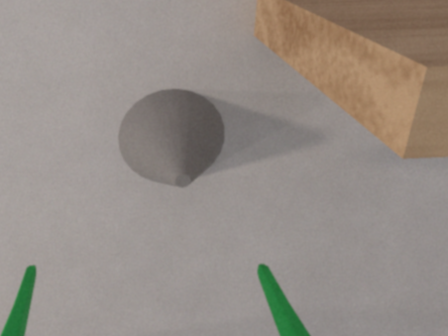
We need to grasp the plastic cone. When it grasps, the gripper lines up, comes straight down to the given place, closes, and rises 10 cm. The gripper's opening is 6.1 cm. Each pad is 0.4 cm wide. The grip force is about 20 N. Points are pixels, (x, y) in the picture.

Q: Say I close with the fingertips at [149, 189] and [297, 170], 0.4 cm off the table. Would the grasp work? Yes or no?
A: No
